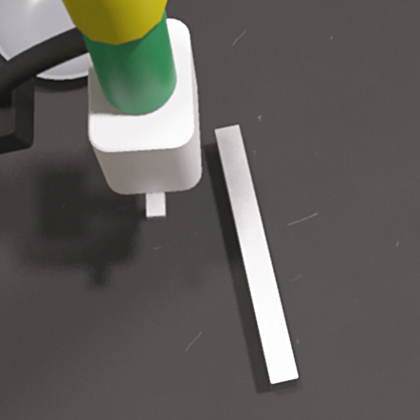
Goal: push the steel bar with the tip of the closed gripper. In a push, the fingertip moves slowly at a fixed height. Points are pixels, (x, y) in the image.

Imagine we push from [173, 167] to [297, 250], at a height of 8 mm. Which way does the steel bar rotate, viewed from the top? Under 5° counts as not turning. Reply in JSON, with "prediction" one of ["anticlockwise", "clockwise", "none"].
{"prediction": "clockwise"}
